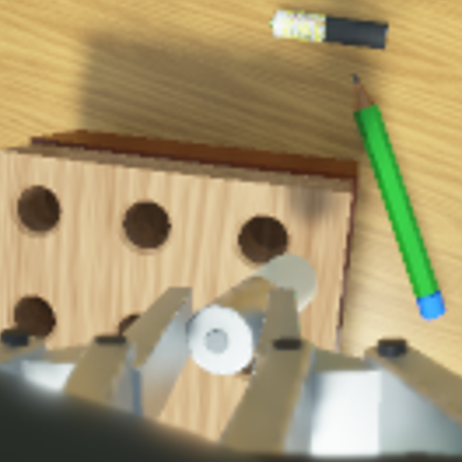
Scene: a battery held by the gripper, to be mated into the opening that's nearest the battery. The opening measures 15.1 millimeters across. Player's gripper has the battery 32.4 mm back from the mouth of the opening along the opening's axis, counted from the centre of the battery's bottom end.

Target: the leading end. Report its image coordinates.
(290, 281)

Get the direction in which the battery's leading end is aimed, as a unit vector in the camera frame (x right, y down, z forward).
[0.26, -0.03, 0.96]

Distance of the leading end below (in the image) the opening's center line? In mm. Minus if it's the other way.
3.9

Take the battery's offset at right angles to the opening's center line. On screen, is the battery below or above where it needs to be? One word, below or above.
below

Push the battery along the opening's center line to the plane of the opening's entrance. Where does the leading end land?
(300, 254)

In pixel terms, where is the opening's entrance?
(262, 241)

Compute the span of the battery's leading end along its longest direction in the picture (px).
56 px

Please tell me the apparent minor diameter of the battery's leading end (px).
52 px

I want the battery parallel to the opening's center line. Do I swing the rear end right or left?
right

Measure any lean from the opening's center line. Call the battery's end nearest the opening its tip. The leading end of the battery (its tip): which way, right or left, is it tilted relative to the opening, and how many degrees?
Right, 11°

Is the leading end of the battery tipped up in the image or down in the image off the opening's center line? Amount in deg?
0 degrees

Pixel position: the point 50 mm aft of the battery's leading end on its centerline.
(218, 341)

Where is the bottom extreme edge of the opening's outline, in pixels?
(262, 265)
